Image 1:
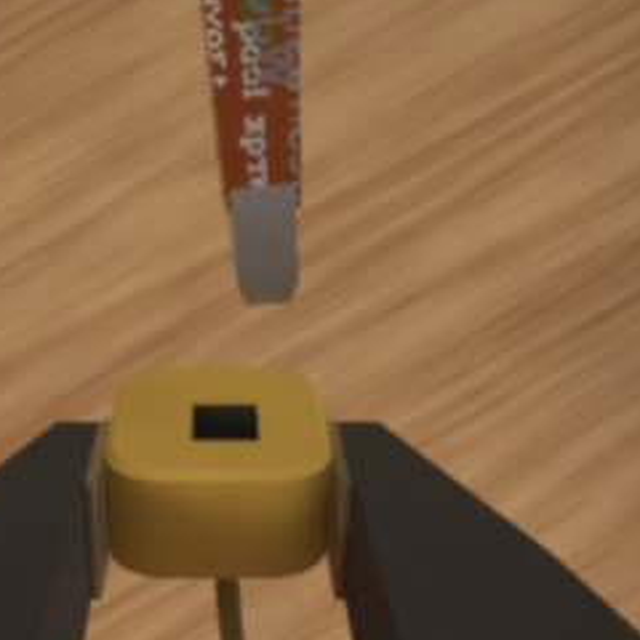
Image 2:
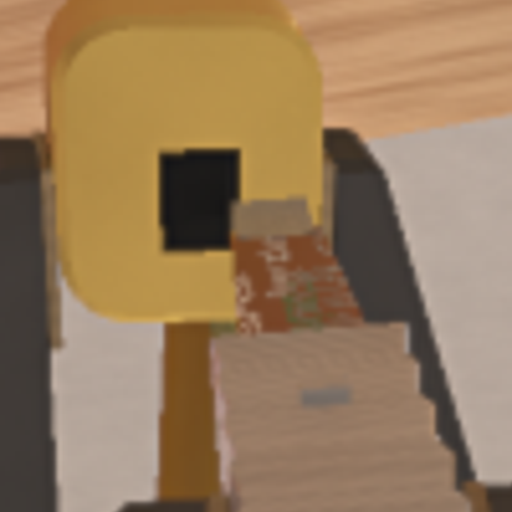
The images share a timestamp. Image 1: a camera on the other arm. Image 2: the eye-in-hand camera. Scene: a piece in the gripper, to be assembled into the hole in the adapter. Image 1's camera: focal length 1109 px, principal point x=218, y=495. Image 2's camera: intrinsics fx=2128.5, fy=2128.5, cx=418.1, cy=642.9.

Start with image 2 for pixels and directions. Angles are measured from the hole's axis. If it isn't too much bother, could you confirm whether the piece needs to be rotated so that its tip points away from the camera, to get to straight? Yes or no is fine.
No
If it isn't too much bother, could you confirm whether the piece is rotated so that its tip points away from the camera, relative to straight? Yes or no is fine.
Yes
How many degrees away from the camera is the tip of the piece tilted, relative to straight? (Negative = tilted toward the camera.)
4°
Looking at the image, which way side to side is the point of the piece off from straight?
Right
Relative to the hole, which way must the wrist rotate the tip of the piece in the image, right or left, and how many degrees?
Left, 3 degrees
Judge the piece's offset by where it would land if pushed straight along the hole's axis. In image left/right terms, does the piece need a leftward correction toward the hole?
Yes
